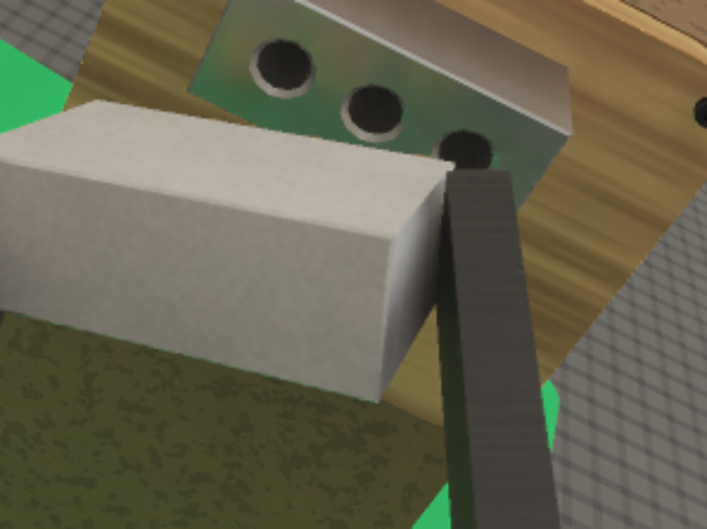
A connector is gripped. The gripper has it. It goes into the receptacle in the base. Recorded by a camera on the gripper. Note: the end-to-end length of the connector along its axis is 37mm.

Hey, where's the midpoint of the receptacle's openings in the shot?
[374, 113]

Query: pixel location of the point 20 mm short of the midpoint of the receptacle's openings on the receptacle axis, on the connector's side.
[347, 215]

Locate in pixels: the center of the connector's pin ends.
[313, 155]

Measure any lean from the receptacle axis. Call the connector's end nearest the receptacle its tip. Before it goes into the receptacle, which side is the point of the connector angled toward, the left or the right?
It's angled toward the right.

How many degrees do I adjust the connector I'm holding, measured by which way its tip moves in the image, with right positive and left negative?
-13°

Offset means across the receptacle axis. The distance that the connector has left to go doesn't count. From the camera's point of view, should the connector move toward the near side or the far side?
Toward the near side.

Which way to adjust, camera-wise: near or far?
Near.

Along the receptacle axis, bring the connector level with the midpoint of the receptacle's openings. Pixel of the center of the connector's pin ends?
[326, 116]

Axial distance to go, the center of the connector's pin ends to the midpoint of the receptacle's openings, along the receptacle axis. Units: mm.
9 mm

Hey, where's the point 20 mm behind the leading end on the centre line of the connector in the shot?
[243, 207]

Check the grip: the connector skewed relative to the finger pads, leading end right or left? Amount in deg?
17° right

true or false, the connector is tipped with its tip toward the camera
false

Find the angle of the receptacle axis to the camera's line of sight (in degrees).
32

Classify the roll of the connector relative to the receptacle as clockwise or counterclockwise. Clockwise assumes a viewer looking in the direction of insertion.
Counterclockwise

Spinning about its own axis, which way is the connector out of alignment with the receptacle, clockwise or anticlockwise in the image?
It's out anticlockwise.
